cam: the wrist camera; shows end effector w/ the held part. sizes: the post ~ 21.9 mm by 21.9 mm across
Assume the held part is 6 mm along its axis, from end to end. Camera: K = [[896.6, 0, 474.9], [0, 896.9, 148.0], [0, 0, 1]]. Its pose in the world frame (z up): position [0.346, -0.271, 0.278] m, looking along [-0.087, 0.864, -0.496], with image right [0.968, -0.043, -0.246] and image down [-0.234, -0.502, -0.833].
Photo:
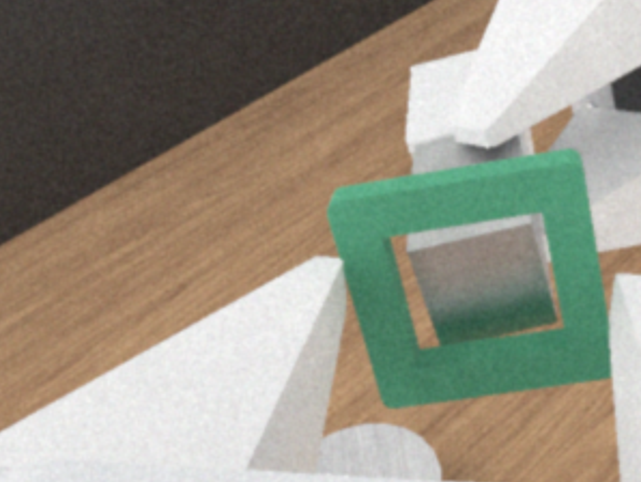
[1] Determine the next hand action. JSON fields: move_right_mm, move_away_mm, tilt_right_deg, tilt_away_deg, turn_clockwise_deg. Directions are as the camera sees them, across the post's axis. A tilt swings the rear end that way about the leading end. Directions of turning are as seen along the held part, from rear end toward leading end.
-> {"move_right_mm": 1.0, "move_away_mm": 4.6, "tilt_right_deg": 3, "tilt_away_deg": 4, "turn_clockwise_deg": -3}
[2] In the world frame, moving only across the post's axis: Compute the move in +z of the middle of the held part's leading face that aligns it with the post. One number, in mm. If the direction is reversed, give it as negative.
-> -5
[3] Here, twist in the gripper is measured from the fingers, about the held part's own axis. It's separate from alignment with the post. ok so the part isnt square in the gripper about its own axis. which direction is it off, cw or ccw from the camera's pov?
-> ccw
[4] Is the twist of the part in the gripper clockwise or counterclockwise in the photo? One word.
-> counterclockwise
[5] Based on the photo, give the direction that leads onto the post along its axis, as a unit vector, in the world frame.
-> [0.00, 1.00, -0.05]
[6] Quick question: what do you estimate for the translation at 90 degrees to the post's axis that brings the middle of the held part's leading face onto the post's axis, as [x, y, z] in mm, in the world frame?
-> [0.1, -0.3, -4.7]
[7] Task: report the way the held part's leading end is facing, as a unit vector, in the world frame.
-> [0.04, 0.99, -0.13]
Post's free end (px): [484, 288]
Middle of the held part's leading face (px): [477, 275]
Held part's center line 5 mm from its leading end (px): [476, 291]
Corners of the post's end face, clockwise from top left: [406, 252], [531, 222], [558, 322], [440, 349]
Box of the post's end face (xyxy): [406, 222, 558, 349]
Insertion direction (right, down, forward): [-0.03, -0.46, 0.89]
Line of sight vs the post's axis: 36 degrees
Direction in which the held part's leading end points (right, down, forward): [0.03, -0.40, 0.92]
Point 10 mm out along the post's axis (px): [486, 324]
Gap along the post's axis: 3 mm
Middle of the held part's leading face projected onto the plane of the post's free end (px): [477, 266]
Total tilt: 5 degrees
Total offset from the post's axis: 5 mm
